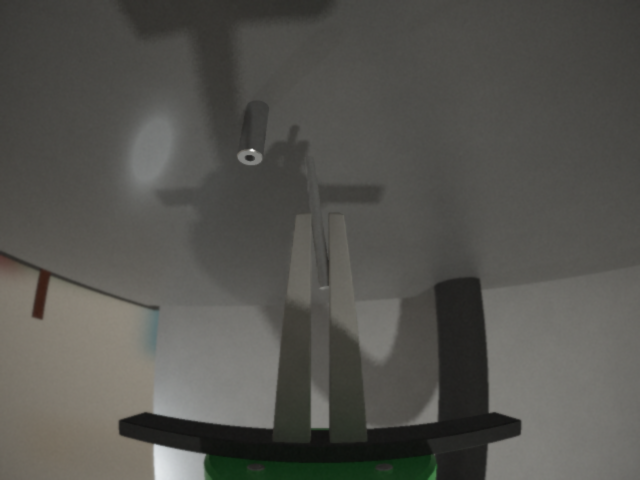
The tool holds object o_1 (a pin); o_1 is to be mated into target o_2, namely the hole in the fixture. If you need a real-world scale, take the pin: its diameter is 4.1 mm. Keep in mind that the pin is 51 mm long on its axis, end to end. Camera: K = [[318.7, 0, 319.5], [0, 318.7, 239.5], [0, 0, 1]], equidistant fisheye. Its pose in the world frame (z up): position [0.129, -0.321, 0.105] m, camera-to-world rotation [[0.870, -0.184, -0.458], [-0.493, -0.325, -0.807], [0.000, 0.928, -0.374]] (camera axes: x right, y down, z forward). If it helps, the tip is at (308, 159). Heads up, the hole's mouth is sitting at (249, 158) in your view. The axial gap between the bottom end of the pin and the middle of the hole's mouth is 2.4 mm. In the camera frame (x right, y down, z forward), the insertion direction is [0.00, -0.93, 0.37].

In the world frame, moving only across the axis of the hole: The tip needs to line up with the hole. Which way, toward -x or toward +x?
-x
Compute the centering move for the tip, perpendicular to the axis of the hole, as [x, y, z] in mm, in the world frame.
[-21.5, 10.4, 0.0]
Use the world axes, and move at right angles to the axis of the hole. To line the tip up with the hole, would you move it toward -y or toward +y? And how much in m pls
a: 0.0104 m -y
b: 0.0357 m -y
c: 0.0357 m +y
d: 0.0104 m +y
d
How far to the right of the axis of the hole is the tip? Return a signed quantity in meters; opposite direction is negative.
0.0233
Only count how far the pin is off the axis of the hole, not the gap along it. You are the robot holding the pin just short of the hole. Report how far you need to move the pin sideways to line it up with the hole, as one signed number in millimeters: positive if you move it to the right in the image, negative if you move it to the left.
-23.3 mm
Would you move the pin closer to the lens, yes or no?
No
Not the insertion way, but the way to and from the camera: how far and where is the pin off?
5.4 mm too close to the camera
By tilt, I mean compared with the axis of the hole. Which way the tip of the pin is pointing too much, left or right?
It points too much to the left.
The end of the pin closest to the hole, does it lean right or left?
It leans left.
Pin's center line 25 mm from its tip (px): (316, 216)
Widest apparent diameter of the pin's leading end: 10 px
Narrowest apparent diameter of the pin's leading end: 6 px
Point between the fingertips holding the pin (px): (320, 215)
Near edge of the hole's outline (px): (249, 154)
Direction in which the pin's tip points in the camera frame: [-0.12, -0.92, 0.36]
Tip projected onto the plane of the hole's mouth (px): (308, 154)
